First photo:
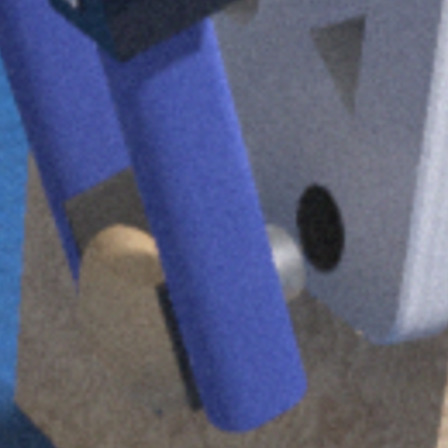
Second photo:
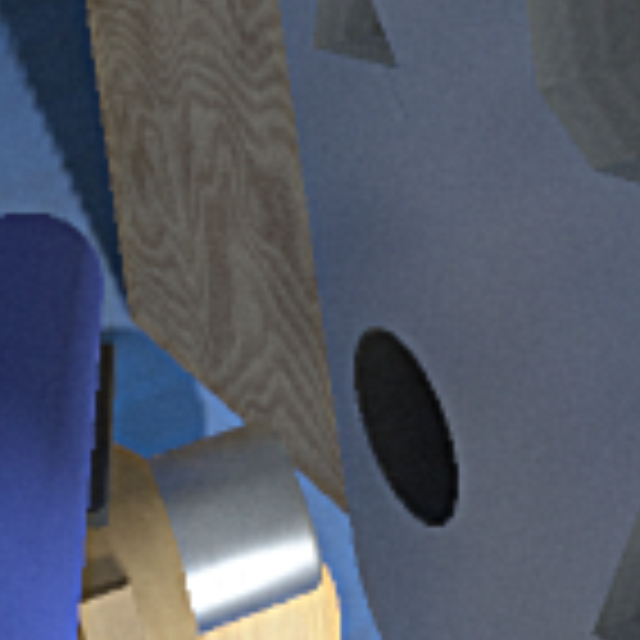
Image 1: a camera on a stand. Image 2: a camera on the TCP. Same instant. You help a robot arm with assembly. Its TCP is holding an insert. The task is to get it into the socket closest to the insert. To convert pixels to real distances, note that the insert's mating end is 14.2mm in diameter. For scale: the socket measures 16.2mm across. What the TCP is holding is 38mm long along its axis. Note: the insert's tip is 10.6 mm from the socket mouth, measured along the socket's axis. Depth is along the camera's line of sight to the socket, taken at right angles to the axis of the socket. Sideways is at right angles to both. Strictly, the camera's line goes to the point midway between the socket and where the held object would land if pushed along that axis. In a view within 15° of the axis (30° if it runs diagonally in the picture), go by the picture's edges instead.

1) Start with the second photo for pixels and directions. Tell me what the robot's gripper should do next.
Tilt the insert's rear end 10 degrees to the near side, pivoting on its tip. Move the insert 2.9 mm toward the top of the picture and 4.5 mm to the near side. Then slide it straight in.
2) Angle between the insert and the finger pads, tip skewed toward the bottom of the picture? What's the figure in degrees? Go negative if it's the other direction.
-6
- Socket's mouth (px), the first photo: (320, 228)
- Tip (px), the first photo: (283, 260)
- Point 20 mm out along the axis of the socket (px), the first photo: (227, 246)
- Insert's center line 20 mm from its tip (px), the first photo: (194, 297)
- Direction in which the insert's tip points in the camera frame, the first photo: [0.84, -0.39, 0.37]
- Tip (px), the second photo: (291, 500)
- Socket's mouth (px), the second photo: (402, 424)
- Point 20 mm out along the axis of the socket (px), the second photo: (197, 492)
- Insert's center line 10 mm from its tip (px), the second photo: (184, 539)
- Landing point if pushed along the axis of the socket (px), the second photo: (395, 465)
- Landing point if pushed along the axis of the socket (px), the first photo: (331, 251)
